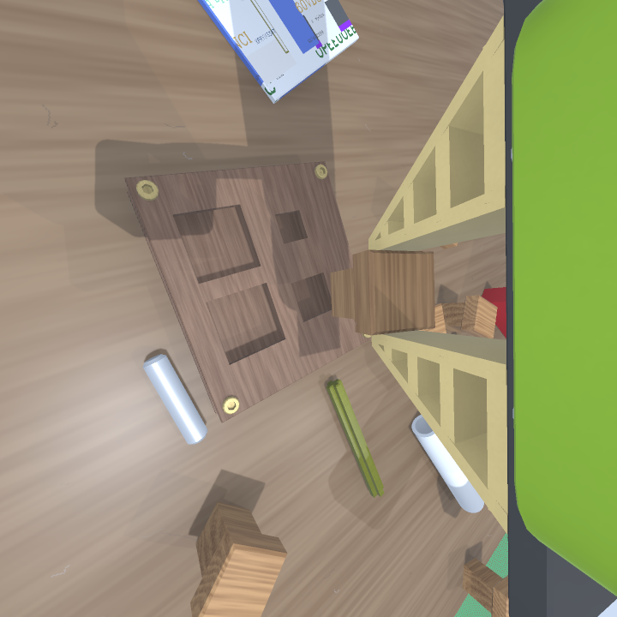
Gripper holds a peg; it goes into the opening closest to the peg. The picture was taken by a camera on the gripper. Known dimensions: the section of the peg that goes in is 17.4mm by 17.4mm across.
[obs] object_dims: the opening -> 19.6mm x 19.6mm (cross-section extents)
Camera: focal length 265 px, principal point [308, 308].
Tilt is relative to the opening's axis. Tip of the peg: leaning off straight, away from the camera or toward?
Away
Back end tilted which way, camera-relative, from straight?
Toward the camera.
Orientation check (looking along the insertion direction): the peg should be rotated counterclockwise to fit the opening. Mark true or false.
True
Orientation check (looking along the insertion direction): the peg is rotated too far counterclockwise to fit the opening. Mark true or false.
False
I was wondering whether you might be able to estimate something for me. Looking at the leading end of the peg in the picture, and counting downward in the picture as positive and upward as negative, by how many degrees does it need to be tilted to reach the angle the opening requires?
+2°
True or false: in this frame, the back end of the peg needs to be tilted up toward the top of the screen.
True
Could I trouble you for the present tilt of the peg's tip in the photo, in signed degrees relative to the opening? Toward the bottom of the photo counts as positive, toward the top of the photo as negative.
-2°
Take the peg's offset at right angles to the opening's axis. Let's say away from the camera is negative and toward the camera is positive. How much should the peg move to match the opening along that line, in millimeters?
+1.0 mm
